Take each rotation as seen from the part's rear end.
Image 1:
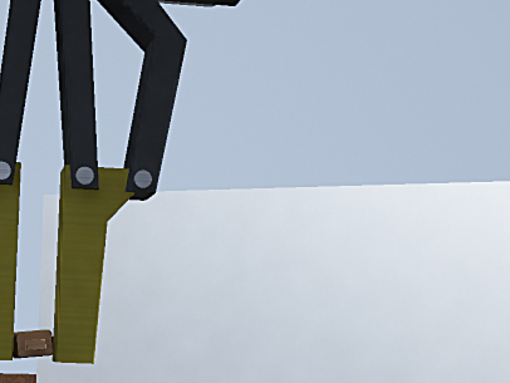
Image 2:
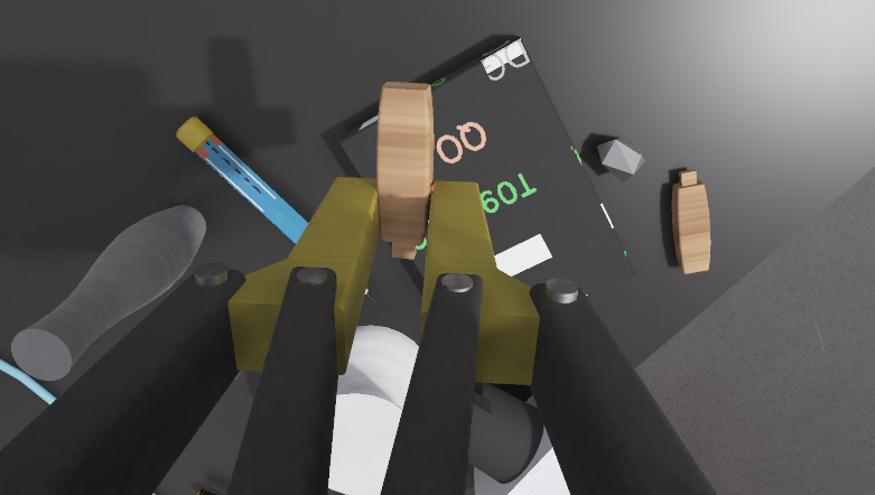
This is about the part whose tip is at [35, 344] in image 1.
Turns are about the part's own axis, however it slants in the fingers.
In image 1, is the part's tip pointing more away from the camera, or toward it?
Toward
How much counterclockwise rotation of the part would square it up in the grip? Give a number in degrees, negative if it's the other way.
7
